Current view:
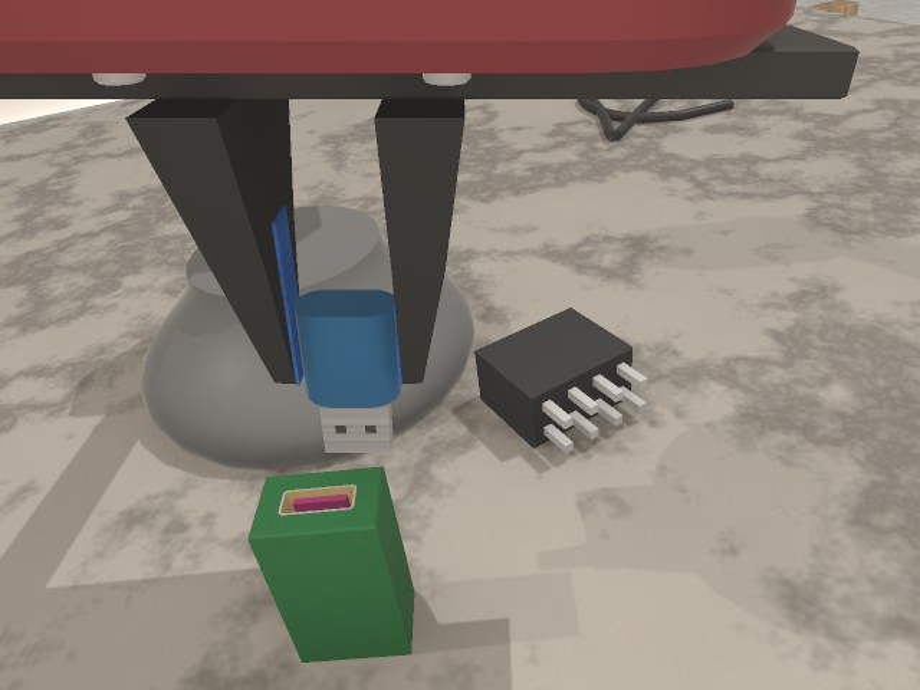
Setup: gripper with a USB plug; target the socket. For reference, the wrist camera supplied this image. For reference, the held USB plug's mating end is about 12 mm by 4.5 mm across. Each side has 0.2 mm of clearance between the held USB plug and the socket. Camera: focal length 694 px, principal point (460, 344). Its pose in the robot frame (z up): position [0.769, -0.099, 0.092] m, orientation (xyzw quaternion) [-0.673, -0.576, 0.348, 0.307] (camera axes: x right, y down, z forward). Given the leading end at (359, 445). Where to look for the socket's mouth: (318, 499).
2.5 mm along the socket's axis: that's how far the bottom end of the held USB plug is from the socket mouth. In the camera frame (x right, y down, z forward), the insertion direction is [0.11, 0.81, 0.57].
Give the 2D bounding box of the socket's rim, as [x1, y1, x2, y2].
[280, 486, 354, 513]
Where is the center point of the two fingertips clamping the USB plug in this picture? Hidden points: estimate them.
(352, 374)
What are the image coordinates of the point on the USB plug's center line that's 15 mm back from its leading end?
(353, 378)
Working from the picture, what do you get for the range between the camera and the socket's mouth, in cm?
12.6 cm
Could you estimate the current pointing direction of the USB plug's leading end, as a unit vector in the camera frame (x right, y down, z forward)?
[0.00, 0.85, 0.53]
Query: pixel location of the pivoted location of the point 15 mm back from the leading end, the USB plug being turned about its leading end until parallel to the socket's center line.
(342, 381)
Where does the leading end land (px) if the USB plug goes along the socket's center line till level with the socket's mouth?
(362, 455)
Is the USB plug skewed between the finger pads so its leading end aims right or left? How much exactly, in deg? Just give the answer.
0°
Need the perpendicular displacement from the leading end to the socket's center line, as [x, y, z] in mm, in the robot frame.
[9.4, -7.6, 0.0]
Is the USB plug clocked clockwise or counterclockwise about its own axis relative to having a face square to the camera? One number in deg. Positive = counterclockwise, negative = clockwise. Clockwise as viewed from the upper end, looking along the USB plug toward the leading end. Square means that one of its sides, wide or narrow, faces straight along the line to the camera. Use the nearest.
-11
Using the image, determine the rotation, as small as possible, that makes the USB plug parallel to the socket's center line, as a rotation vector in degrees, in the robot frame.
[7, 2, 0]
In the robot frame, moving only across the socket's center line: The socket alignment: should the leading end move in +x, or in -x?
+x
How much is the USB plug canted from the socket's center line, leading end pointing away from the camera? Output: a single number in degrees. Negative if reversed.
-1
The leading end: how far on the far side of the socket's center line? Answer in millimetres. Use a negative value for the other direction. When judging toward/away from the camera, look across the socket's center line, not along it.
7
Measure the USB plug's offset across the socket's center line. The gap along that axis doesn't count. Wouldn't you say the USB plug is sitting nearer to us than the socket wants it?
No
